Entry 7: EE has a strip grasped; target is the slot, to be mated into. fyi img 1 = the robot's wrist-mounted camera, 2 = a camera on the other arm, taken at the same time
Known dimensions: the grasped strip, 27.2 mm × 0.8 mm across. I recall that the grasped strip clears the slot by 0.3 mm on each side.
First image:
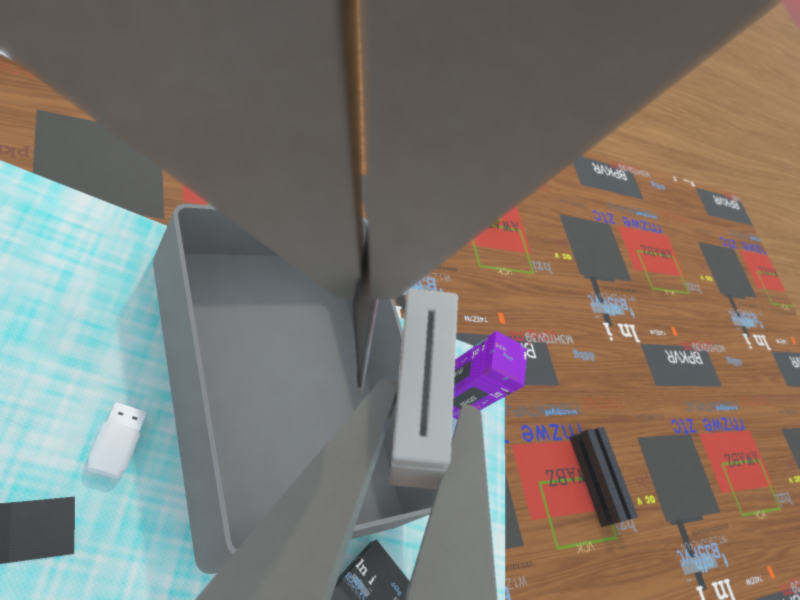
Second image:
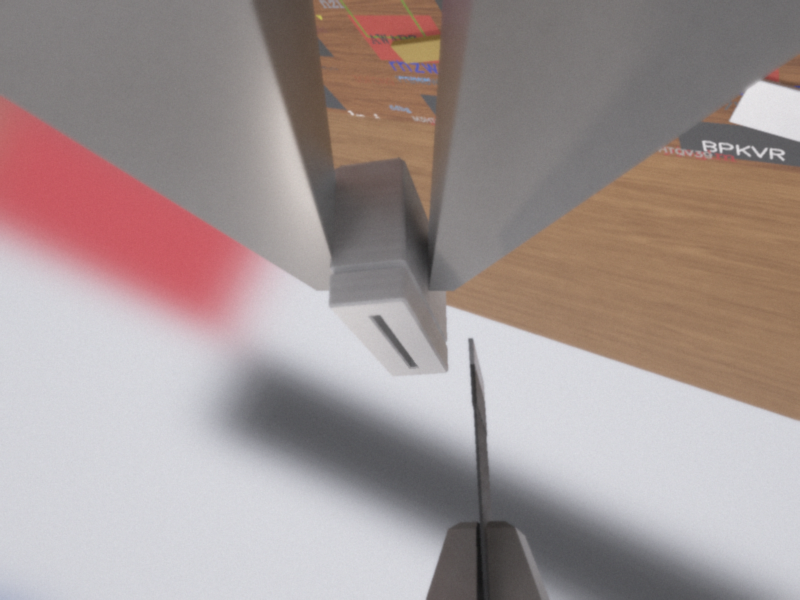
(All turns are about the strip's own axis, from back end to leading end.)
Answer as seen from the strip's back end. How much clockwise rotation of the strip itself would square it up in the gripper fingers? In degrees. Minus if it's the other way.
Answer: -8
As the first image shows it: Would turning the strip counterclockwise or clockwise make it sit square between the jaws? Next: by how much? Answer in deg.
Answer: 8° counterclockwise
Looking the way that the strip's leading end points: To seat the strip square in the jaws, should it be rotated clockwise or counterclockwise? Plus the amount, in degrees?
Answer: 8° counterclockwise
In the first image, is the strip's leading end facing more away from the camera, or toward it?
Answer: away
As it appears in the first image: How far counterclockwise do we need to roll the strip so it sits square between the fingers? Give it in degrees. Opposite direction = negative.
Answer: +8
